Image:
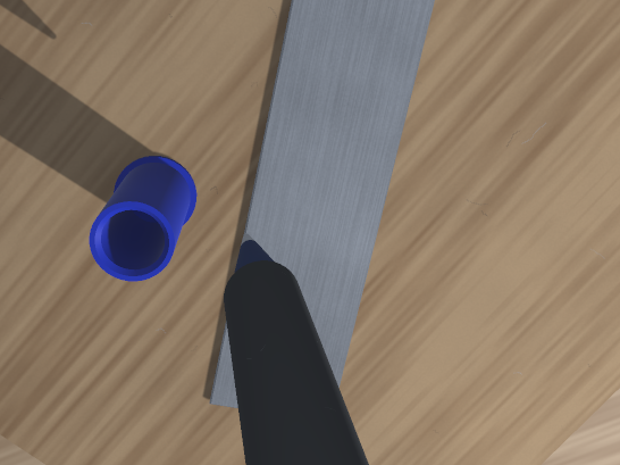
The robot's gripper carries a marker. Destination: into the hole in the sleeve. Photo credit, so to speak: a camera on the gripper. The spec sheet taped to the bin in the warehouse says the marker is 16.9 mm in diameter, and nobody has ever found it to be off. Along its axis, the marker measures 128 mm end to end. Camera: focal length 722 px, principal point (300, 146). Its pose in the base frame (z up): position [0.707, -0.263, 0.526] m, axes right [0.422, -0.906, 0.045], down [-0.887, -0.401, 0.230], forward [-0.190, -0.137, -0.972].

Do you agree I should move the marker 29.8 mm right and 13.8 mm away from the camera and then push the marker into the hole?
No. That move goes the wrong way. Swing the marker's rear end 6° left and 3° away from the camera, pivoting on its leading end. Shift the marker 29.8 mm left and 13.8 mm away from the camera. Then guide it straight in.
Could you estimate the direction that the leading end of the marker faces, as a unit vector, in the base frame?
[-0.06, 0.10, -0.99]
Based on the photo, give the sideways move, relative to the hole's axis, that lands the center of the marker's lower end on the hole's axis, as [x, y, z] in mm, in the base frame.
[-17.5, 27.9, 0.0]
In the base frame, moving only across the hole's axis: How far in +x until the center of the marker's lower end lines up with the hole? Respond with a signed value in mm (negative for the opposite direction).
-17.5
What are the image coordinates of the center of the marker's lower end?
(246, 236)
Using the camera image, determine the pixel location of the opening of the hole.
(132, 241)
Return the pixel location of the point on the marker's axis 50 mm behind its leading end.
(267, 317)
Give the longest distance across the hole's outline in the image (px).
65 px
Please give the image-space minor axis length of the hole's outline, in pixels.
59 px
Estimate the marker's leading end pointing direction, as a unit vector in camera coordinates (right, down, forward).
[-0.16, -0.22, 0.96]
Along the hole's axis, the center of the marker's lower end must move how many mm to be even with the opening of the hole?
8.1 mm
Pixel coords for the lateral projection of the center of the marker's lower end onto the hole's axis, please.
(126, 252)
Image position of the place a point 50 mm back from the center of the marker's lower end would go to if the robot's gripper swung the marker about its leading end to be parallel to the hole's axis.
(239, 321)
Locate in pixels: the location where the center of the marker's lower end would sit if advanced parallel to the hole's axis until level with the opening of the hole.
(247, 226)
